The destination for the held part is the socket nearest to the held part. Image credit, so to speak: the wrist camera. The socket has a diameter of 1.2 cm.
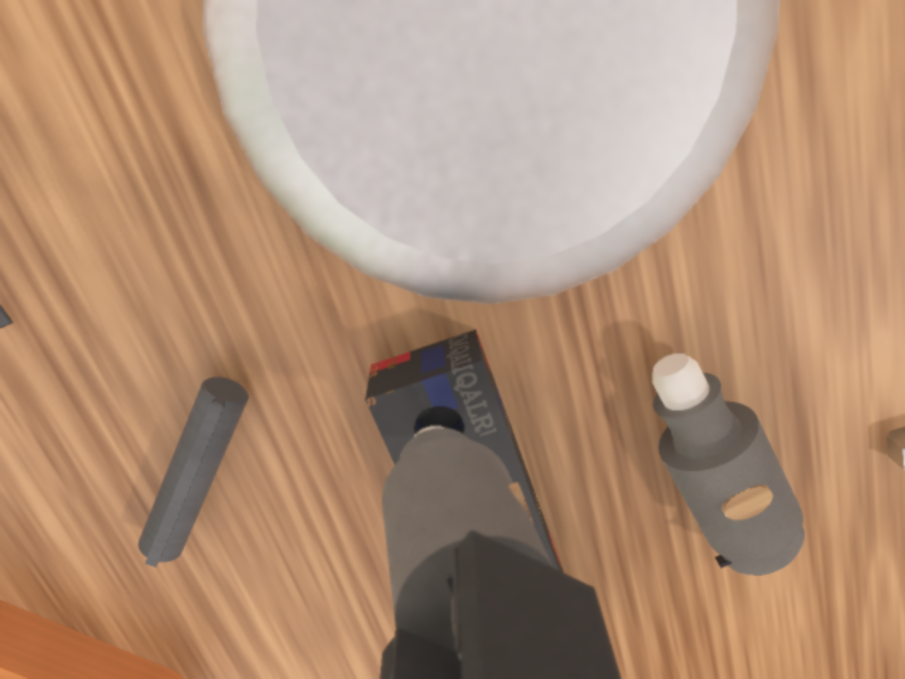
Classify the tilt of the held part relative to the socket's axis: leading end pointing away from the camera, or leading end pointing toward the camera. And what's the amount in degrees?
Away, 5°

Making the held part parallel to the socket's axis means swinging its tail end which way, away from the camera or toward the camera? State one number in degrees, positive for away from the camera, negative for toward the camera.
5

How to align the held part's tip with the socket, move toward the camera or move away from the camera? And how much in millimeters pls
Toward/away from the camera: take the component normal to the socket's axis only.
Away, 0.3 mm

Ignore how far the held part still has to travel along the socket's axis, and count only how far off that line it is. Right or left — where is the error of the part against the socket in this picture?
Left

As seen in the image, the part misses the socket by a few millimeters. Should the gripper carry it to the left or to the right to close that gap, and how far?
To the right, 1.7 mm

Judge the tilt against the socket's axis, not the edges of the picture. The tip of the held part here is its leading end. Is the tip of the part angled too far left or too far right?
Too far left

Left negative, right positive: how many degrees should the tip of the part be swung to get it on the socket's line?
7°
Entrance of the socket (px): [439, 428]
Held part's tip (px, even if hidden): [432, 444]
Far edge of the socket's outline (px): [440, 449]
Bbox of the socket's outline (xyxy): [414, 406, 463, 449]
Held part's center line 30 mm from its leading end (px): [452, 515]
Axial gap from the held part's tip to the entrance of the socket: 7.7 mm
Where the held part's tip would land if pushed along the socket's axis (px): [432, 427]
